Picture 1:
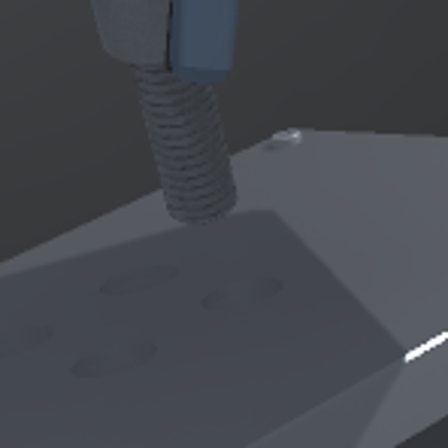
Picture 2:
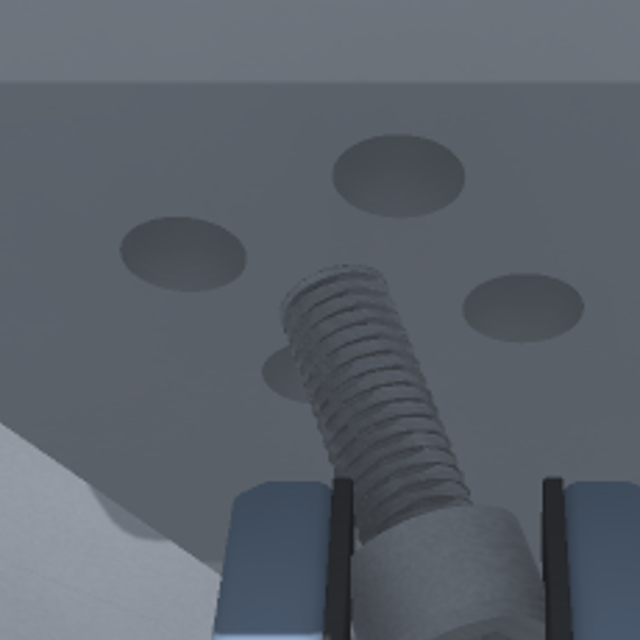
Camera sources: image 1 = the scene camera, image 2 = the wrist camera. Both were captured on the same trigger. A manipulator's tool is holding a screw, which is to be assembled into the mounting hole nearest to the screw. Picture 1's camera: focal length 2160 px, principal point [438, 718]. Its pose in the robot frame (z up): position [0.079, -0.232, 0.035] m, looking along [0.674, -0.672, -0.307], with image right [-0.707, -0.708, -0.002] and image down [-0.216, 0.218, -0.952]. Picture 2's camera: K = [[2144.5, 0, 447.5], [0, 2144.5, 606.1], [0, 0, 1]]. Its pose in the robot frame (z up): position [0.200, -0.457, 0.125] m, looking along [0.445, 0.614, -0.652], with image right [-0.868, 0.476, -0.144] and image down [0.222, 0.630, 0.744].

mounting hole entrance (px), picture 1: [242, 293]
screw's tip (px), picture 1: [202, 204]
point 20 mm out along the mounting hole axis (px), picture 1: [195, 111]
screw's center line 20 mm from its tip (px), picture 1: [163, 38]
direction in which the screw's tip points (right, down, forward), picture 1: [0.12, 0.66, 0.74]
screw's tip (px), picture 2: [332, 298]
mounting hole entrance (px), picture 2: [398, 177]
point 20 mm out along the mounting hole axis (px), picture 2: [395, 422]
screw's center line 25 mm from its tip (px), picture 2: [449, 610]
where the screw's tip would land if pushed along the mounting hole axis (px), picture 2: [335, 187]
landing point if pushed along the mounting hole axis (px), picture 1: [224, 285]
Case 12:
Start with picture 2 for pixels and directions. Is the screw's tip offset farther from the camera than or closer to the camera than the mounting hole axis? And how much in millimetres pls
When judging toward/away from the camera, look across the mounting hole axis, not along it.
farther, 1.4 mm
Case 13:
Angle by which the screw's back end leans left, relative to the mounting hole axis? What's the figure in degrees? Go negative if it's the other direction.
-19
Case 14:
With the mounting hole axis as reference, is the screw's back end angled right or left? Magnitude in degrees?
right, 19°
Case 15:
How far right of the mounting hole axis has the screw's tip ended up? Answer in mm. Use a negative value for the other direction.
-4.4
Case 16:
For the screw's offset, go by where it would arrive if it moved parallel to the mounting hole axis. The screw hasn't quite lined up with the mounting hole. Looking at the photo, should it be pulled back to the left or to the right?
It should be pulled back to the right.
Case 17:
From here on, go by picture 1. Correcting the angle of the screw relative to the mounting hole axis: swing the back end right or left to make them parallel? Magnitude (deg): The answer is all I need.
left, 1°
